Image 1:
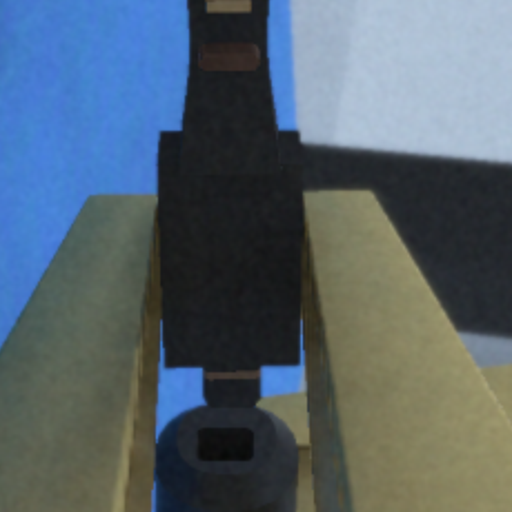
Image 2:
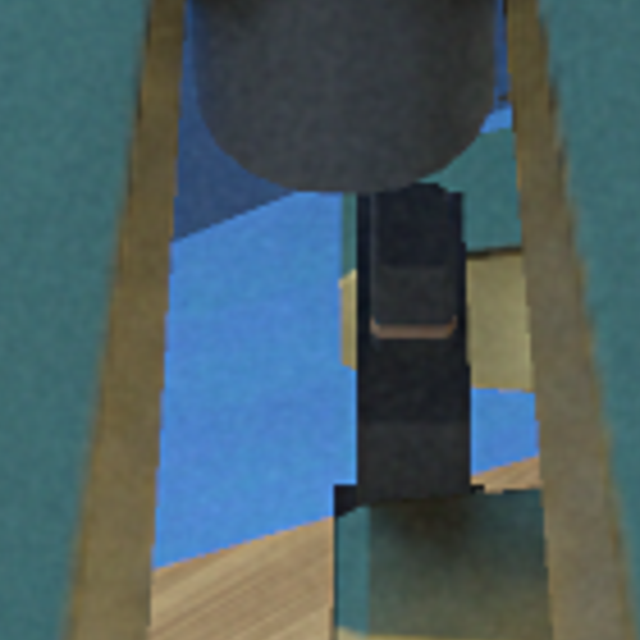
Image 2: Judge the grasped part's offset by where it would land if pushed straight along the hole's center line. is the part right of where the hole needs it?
yes
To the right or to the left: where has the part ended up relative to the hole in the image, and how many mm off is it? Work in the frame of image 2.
To the right, 2.1 mm
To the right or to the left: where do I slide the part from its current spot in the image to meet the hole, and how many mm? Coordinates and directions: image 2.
To the left, 2.1 mm
